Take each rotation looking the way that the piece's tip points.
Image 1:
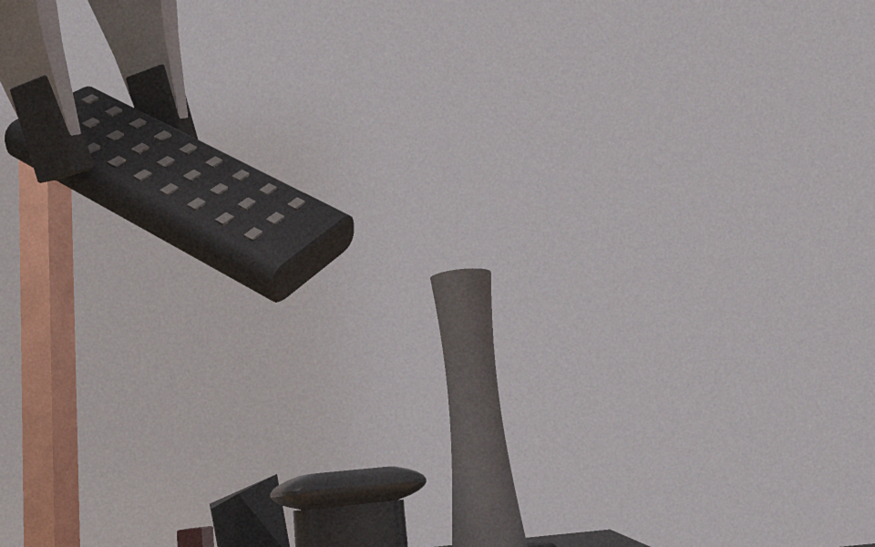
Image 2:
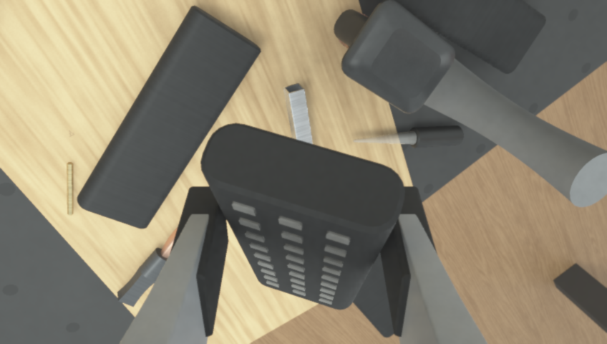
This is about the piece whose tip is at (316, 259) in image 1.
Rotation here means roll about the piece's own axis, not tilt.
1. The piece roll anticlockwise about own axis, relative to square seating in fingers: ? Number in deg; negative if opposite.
-18
